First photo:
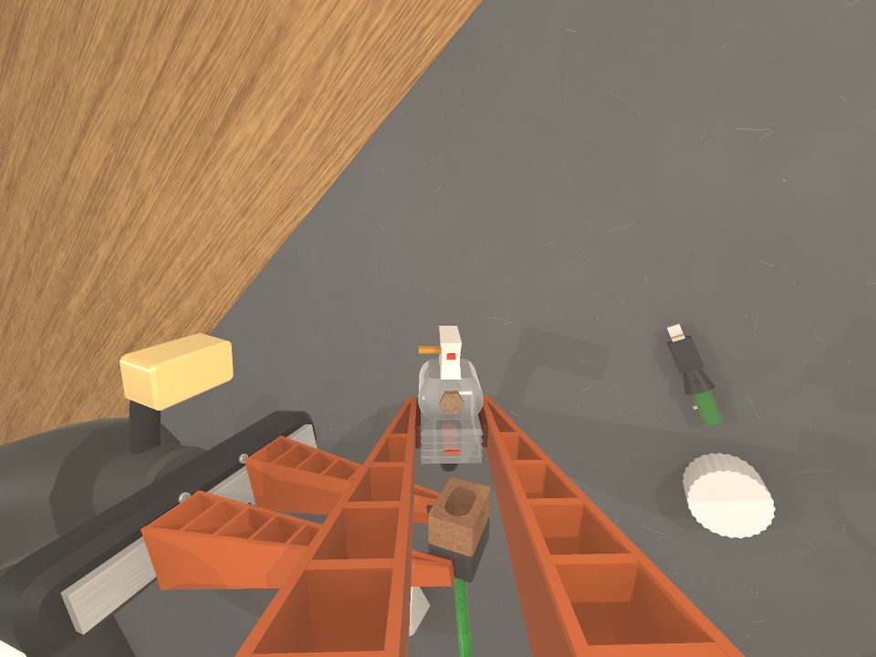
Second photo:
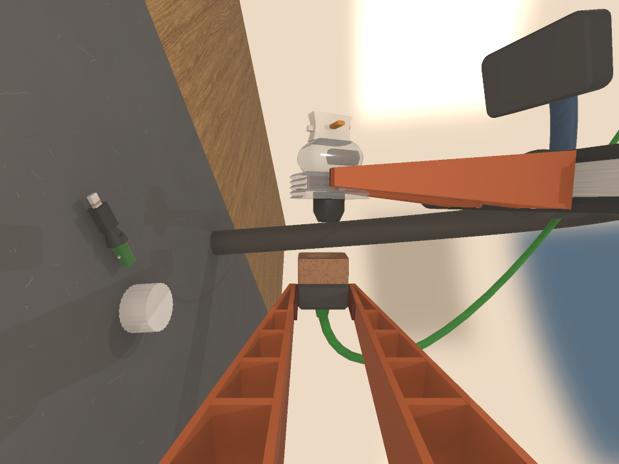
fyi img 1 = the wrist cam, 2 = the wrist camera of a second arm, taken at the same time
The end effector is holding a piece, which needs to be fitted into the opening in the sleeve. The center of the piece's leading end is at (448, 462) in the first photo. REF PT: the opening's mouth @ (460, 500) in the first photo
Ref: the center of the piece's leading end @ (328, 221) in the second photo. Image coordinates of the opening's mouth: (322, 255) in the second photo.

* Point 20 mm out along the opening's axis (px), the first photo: (461, 452)
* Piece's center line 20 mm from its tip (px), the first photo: (448, 411)
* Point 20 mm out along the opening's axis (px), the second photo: (322, 214)
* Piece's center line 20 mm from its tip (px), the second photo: (329, 177)
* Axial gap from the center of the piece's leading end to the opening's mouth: 16.6 mm
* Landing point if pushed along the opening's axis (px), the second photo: (328, 257)
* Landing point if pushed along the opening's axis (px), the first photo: (448, 502)
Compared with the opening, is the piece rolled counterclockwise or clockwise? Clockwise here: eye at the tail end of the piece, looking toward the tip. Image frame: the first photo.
Counterclockwise
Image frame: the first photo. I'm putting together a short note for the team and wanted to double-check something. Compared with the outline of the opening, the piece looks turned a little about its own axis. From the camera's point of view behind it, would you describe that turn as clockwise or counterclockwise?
Counterclockwise
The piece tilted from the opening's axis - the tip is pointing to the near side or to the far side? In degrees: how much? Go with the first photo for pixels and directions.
1 degree to the far side
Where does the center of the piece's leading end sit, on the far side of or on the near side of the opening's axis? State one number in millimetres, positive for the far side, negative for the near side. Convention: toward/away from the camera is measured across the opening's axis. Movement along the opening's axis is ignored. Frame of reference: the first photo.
-1.1
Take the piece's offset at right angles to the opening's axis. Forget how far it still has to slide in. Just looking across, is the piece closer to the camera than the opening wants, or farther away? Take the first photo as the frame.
closer
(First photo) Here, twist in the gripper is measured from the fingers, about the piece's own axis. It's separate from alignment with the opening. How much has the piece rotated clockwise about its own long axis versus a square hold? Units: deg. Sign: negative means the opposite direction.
0
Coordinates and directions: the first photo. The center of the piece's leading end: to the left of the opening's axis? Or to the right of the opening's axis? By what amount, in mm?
4.5 mm left
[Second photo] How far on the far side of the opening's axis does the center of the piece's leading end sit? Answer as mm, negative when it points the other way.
-3.7
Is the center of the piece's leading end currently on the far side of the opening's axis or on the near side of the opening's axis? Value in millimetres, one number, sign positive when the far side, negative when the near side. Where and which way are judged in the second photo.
-3.7
